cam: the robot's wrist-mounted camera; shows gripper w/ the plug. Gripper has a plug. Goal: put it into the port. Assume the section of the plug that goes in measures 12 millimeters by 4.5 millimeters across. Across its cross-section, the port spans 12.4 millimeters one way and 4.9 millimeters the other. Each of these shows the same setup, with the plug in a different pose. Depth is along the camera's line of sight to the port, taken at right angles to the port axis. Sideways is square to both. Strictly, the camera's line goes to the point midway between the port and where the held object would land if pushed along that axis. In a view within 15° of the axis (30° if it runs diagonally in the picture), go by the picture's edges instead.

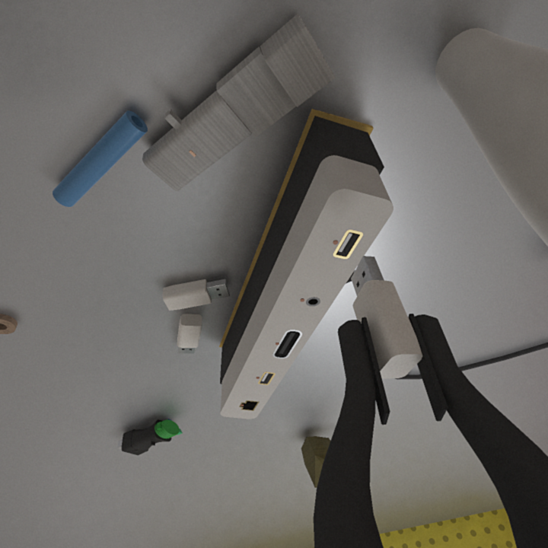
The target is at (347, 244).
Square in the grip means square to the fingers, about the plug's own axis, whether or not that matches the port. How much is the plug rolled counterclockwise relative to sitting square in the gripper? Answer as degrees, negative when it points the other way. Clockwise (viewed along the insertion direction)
-17
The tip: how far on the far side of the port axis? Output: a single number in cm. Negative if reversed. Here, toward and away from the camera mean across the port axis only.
-0.3
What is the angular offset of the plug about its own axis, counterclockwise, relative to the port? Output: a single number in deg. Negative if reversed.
6
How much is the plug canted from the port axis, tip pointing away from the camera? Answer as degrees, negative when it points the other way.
-4
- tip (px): (362, 267)

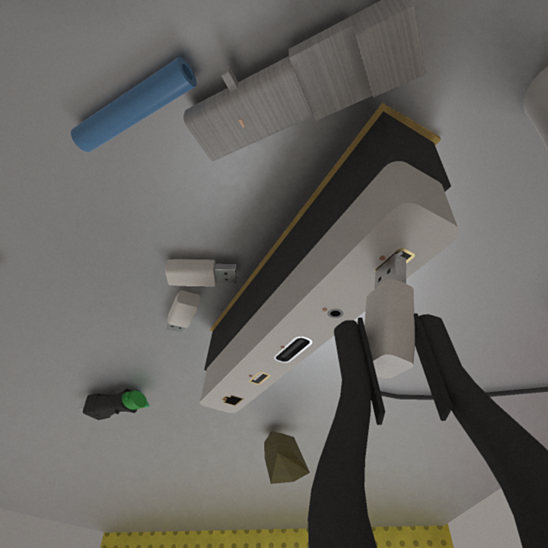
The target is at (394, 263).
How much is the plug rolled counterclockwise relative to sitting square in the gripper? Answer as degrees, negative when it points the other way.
-27
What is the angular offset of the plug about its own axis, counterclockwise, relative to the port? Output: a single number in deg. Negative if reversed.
6
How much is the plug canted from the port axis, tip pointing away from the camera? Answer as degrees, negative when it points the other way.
-1
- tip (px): (390, 265)

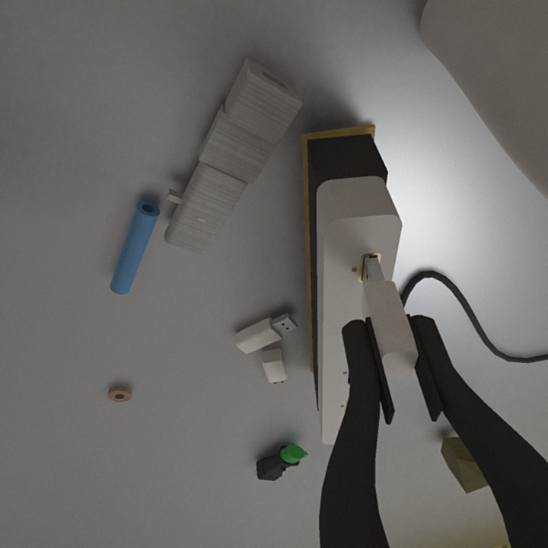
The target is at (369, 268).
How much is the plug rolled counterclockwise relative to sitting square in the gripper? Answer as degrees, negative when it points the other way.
0
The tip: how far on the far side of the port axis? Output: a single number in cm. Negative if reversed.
0.0
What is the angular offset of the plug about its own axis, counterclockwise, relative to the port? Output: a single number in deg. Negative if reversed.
0
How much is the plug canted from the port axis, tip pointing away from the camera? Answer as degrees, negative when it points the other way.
0
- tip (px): (369, 270)

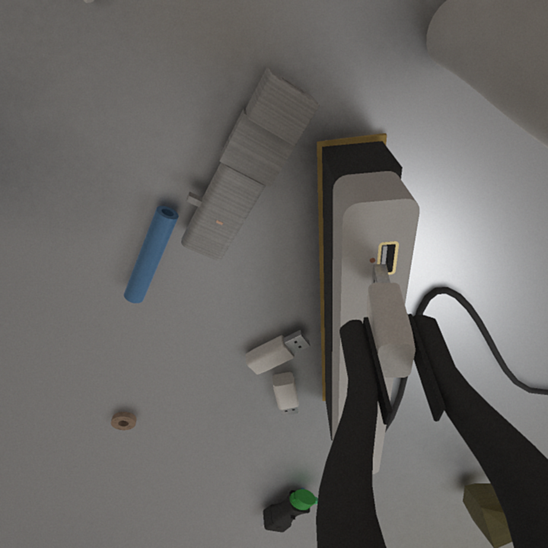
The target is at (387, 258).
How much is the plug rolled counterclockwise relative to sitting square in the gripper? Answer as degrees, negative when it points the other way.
0
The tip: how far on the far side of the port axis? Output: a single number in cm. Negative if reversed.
0.4
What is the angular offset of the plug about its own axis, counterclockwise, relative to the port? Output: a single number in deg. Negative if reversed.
0
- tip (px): (378, 277)

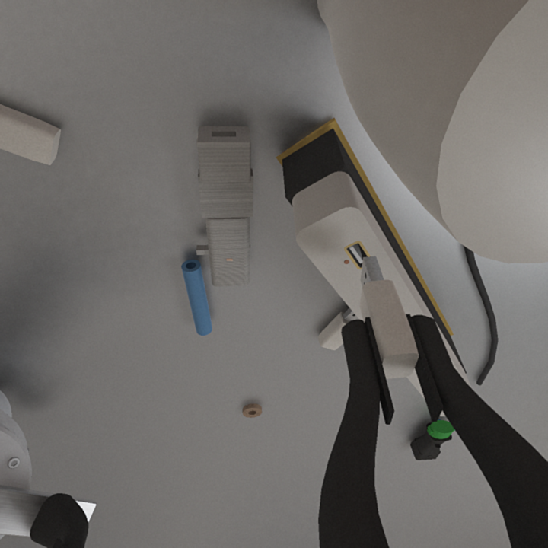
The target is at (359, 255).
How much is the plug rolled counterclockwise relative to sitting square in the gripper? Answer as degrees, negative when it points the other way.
0
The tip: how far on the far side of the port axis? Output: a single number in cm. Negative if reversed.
-0.2
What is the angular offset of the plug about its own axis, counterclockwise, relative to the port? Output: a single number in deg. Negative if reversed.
-28
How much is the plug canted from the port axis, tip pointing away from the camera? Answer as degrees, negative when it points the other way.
-3
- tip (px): (367, 268)

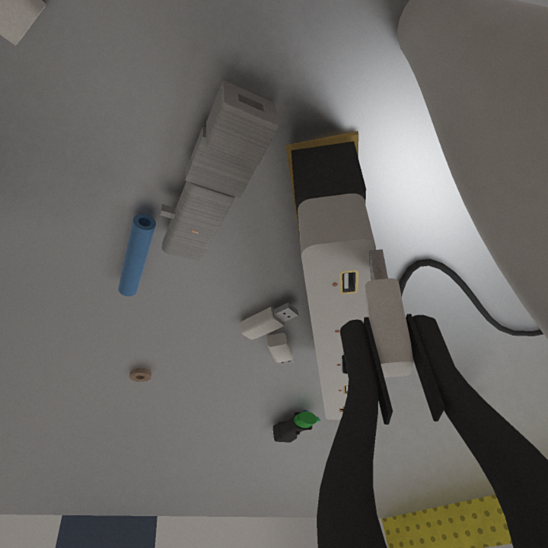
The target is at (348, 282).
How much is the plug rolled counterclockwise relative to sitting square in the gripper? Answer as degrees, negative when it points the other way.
8
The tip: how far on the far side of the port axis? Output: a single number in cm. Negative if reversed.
-1.2
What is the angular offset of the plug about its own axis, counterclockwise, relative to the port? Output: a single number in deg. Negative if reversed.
4
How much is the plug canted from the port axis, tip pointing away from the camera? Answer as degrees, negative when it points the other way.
-6
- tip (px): (375, 259)

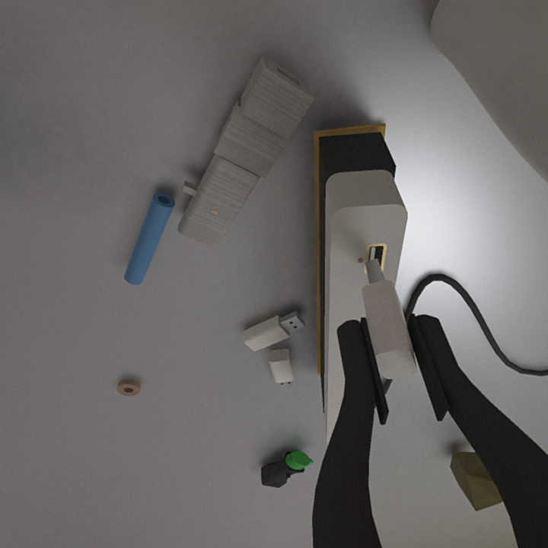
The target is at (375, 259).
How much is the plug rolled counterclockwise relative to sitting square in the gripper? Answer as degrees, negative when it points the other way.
21
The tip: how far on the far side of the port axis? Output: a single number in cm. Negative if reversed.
0.1
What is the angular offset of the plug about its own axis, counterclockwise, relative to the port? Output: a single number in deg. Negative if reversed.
21
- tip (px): (375, 271)

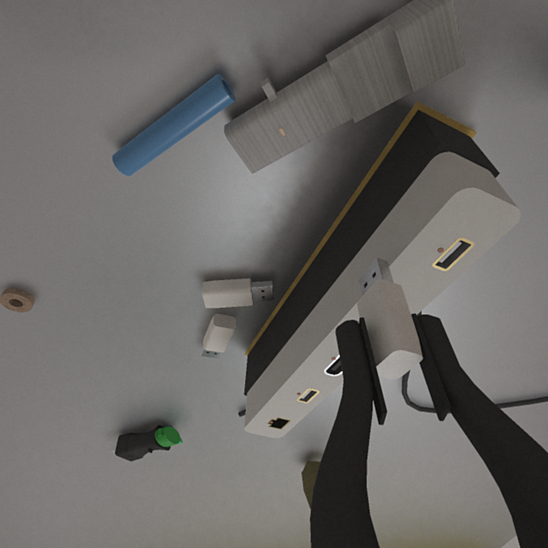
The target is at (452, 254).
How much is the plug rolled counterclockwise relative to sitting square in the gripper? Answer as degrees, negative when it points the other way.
-27
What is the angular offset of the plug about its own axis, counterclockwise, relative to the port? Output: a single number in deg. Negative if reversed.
1
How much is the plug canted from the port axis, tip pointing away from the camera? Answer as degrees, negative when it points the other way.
-1
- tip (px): (372, 270)
